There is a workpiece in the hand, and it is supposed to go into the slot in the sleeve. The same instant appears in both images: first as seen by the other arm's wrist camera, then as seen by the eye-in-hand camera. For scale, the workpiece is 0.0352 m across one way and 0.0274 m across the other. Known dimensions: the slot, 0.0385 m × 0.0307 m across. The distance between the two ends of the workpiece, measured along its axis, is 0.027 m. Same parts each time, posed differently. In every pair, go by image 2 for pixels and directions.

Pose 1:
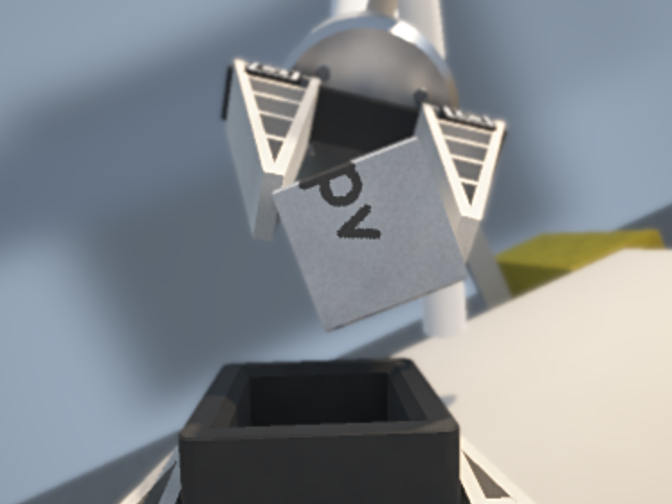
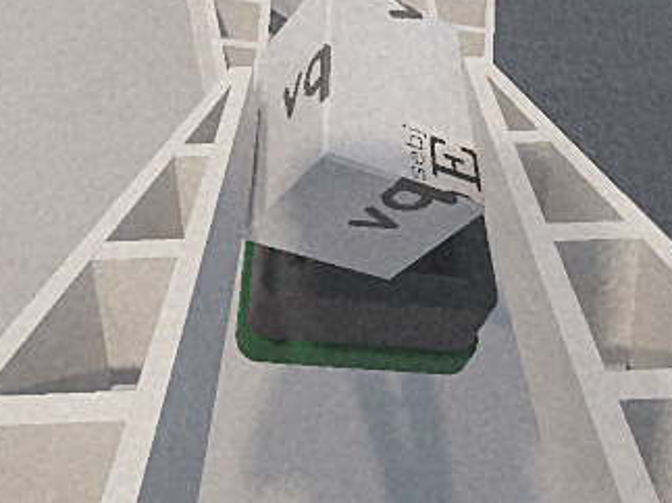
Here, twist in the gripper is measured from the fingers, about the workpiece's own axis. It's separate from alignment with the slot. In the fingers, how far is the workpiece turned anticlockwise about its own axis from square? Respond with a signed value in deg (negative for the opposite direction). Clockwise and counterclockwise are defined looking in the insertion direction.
-2
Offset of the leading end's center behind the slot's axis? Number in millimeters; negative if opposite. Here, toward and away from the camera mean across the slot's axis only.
-14
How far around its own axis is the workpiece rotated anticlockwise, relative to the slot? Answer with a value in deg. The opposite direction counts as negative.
0
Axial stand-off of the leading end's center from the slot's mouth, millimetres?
16 mm

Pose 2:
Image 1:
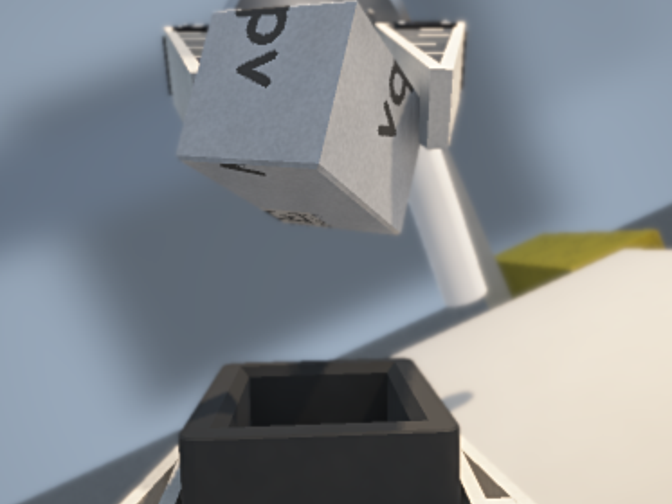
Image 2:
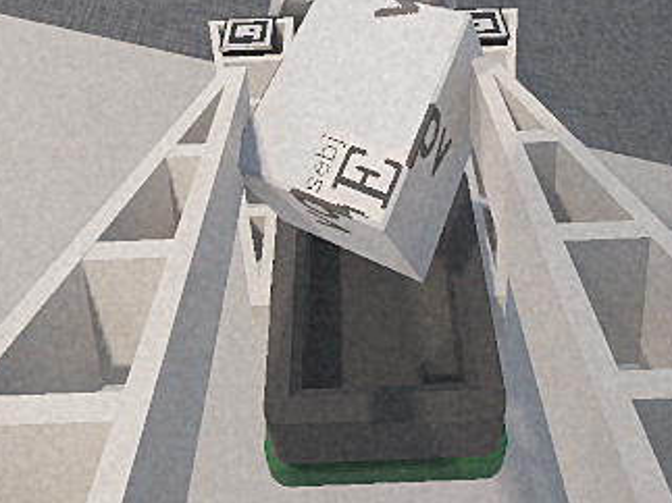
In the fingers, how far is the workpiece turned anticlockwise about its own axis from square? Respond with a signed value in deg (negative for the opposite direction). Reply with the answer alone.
-28
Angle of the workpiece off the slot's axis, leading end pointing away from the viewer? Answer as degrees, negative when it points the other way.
14
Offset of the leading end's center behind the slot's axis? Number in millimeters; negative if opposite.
3
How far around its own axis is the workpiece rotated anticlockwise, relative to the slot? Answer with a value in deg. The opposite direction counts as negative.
-29
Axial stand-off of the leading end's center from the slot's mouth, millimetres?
36 mm

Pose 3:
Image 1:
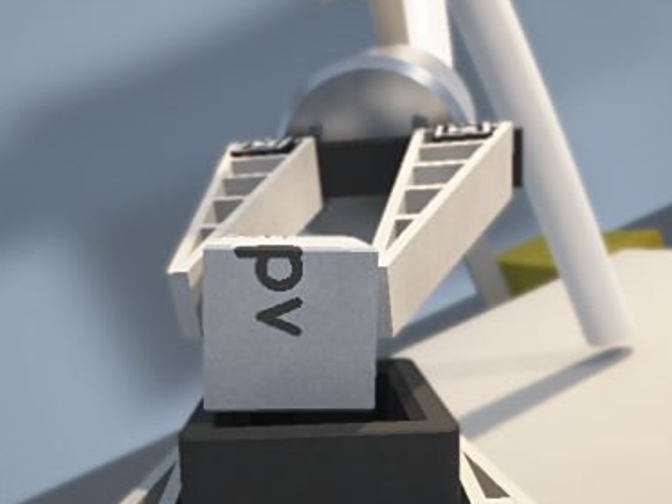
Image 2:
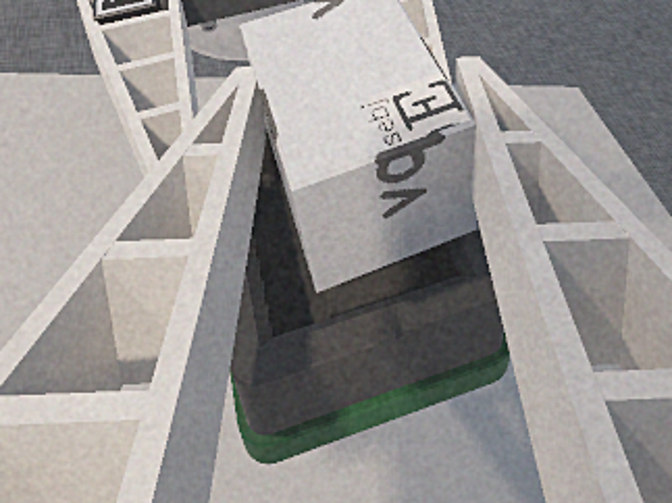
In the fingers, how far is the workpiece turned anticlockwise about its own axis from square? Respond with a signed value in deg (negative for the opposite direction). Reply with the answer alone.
18
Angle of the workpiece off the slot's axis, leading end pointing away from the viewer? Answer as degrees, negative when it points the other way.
-1
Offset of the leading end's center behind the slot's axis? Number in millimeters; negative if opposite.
2
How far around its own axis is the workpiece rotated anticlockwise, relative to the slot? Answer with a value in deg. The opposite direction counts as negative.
2
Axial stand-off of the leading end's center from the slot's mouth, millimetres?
2 mm
